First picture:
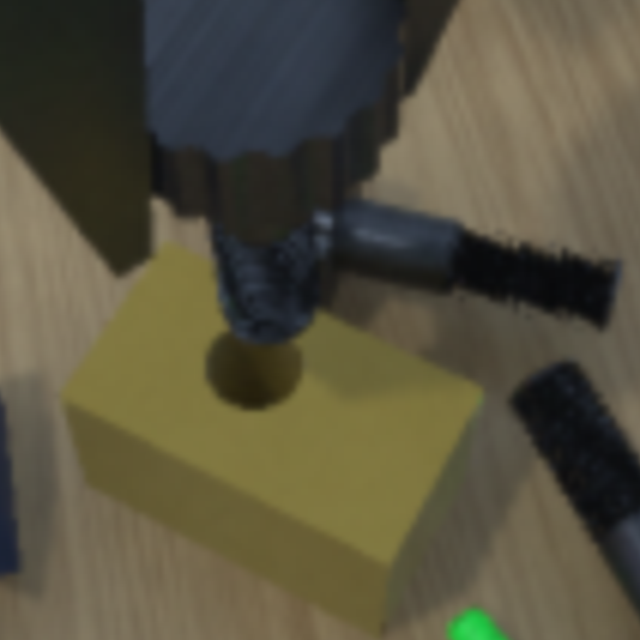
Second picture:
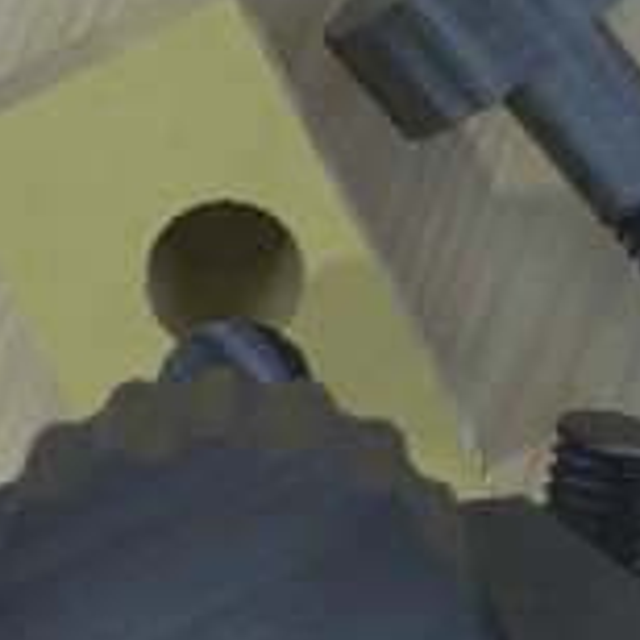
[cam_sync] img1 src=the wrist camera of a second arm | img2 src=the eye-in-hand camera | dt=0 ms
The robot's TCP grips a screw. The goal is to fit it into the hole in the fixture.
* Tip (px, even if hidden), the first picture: [269, 303]
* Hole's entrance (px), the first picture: [254, 365]
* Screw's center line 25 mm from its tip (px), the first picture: [262, 221]
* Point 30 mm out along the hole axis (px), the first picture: [248, 276]
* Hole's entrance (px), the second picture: [225, 278]
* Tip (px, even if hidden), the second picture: [235, 395]
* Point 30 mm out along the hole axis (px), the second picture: [229, 352]
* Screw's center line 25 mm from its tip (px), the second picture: [229, 484]
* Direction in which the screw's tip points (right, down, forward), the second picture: [-0.08, -0.17, 0.98]
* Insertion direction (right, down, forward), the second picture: [-0.12, -0.16, 0.98]
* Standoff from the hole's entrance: 28 mm
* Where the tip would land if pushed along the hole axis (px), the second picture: [231, 321]
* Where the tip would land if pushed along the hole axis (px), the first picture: [272, 384]

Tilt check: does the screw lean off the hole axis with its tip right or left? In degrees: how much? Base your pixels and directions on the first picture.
1.4° right

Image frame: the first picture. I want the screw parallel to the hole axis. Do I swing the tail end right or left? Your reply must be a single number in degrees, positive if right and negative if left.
1.4

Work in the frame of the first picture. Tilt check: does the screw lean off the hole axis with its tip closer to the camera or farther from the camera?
Farther

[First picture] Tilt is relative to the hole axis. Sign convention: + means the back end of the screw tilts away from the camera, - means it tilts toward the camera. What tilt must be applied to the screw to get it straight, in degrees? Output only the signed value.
+1.8

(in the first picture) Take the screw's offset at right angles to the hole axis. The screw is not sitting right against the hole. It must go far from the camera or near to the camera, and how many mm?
Far from the camera, by 4 mm.

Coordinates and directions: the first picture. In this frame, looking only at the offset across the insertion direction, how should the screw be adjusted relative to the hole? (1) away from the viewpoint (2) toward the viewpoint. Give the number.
1

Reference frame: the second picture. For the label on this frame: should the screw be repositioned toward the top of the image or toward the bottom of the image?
Top

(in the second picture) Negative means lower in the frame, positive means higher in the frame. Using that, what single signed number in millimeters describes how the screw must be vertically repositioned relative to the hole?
+5 mm
